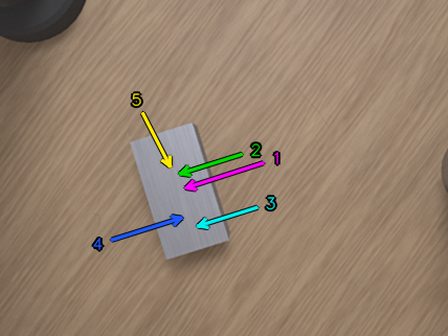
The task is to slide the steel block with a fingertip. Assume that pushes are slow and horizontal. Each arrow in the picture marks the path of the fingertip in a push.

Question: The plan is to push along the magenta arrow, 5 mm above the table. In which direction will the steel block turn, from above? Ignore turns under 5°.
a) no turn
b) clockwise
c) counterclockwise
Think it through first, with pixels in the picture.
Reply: The push goes from (262, 163) to (186, 187).
In the picture, it goes mostly left.
The center of mass is at (182, 189).
The push's line passes through the center of mass.
Pushing left, through the center of mass, slides it with almost no turn.
Answer: a
